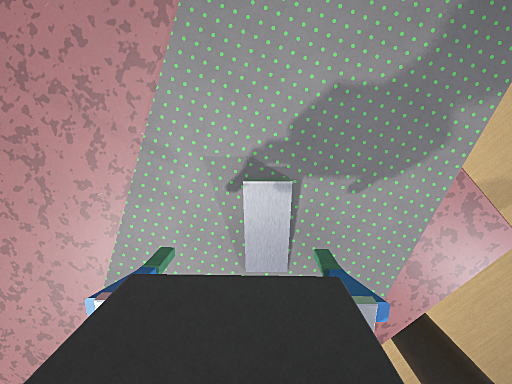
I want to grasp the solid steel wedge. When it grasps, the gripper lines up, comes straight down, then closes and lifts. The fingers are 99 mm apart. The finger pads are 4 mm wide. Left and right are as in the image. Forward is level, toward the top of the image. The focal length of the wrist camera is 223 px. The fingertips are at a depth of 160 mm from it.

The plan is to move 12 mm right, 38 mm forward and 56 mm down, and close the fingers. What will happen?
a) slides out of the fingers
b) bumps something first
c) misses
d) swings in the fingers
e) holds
e

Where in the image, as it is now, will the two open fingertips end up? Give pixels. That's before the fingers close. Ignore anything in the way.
(207, 185) and (314, 186)
